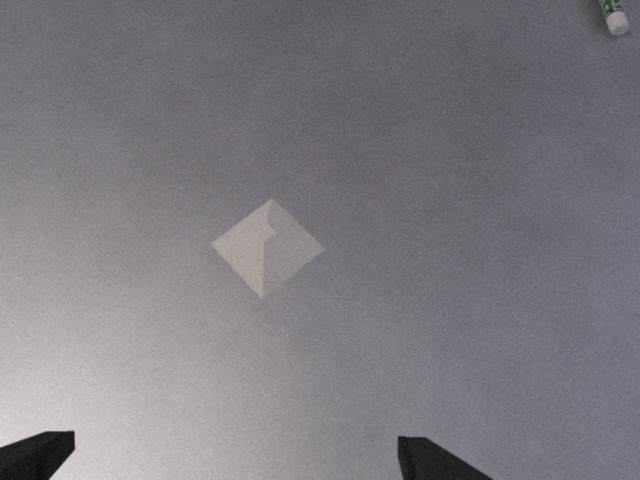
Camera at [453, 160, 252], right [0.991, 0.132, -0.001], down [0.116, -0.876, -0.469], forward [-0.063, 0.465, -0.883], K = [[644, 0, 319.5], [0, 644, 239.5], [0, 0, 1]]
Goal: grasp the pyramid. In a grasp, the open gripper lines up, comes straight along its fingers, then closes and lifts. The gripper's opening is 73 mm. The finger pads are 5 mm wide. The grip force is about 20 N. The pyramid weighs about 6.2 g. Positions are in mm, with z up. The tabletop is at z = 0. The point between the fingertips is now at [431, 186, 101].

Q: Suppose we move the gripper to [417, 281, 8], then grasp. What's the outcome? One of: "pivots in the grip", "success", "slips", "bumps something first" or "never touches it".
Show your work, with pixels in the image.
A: Open fingertips: [188, 249] and [360, 252]
Their height above the table: 8 mm
Way in: clear.
The fingers overlap it by 3 mm from their tips.
They meet a corner or a slope.
That's too steep for friction to hold.
Answer: slips

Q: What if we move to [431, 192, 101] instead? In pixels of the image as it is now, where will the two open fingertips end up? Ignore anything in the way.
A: [84, 409] and [399, 414]
